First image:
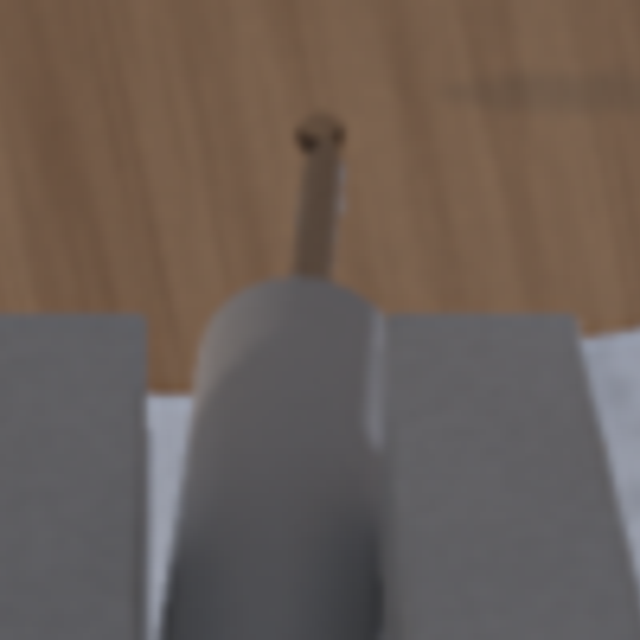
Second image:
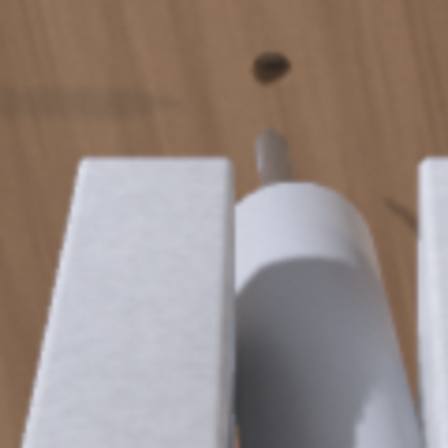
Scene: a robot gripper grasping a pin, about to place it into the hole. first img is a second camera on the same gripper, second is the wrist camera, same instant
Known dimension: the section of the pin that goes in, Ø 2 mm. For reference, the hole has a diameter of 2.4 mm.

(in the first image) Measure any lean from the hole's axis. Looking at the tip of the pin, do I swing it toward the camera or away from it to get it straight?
Away
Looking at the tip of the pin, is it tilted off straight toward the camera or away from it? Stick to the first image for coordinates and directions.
Toward
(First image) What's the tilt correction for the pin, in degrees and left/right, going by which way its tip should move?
5° left
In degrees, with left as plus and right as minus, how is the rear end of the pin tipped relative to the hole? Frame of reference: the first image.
+5°
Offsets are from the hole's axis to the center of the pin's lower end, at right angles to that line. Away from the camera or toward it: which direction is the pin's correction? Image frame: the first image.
Away from the camera.
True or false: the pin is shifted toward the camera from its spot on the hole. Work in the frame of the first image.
True
